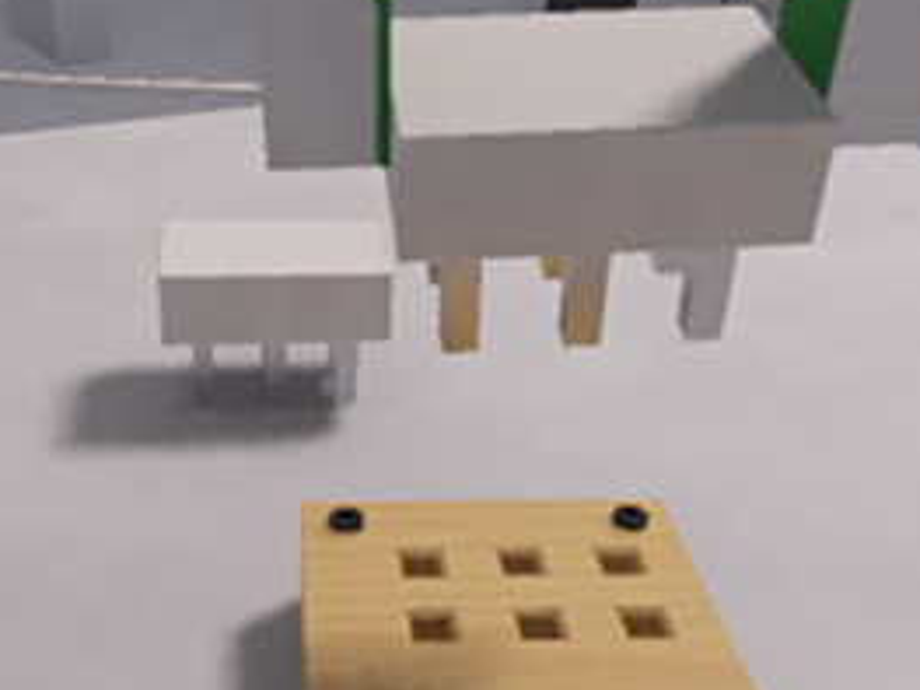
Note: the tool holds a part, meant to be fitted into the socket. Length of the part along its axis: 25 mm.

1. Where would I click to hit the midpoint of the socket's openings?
(529, 591)

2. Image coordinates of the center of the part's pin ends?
(567, 302)

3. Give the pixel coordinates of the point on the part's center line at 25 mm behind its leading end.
(591, 70)

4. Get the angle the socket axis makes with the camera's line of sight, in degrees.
54.7°

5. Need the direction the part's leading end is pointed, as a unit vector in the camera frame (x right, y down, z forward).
[0.01, 0.77, 0.64]

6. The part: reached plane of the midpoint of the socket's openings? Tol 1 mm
no

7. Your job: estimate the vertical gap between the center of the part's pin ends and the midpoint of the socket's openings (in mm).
35 mm

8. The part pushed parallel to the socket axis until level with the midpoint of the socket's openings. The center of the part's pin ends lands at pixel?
(534, 585)

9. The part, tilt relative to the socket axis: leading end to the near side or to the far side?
far side

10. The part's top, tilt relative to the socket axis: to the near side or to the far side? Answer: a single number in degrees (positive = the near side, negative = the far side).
+11.1

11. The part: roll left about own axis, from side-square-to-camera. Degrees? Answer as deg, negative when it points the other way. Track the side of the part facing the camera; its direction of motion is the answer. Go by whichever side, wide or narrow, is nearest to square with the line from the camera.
-13.7

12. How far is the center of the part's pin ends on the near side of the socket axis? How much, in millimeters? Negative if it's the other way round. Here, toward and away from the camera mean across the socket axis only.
-1
